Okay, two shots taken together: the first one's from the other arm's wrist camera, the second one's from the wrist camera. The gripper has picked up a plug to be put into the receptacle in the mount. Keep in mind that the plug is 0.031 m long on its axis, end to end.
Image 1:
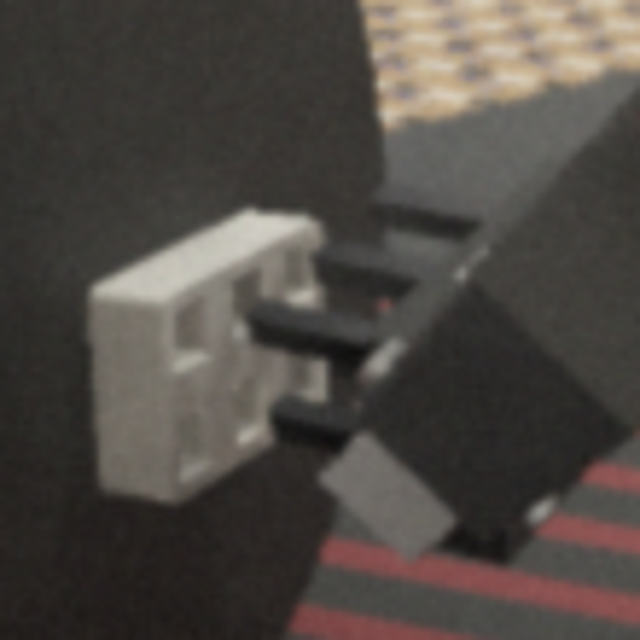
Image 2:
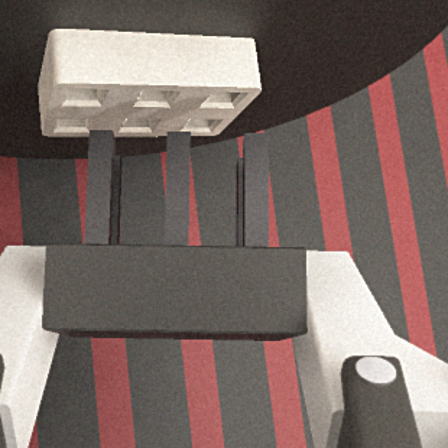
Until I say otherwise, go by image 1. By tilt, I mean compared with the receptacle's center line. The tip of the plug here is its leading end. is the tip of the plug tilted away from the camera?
yes
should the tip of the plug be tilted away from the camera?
no
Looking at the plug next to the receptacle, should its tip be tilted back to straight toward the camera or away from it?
Its tip should be tilted back toward the camera.
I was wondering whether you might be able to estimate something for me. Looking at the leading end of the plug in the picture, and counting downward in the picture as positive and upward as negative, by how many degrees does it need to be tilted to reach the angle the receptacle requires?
+4°
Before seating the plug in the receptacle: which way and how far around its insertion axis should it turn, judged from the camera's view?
clockwise 18°
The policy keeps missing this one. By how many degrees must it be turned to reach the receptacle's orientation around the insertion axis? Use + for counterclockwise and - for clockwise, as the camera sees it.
-18°
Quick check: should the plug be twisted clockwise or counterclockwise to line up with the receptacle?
clockwise
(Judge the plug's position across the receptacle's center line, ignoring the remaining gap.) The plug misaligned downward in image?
No
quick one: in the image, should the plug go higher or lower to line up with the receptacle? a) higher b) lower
b
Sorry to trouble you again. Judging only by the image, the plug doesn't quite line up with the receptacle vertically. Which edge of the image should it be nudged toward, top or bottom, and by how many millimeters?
Bottom, 6.3 mm
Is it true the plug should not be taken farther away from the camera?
Yes
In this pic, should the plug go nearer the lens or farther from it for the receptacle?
Nearer
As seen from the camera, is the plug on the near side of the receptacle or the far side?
far
